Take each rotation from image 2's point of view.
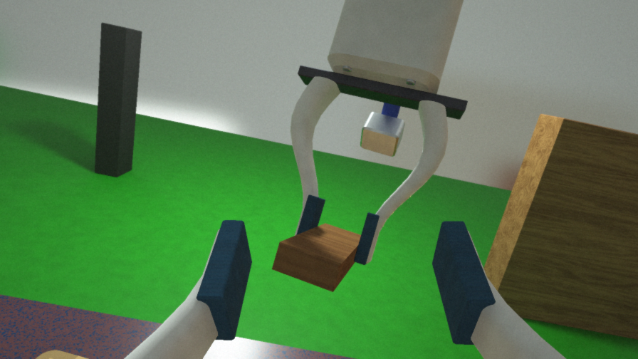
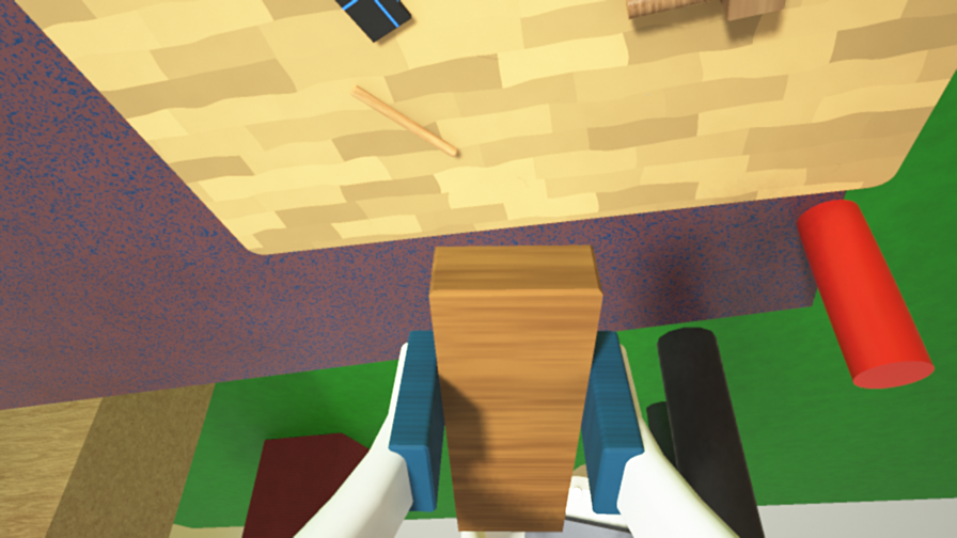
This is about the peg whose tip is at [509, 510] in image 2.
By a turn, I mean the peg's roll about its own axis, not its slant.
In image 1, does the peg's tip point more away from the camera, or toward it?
Toward
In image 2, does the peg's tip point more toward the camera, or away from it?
Away
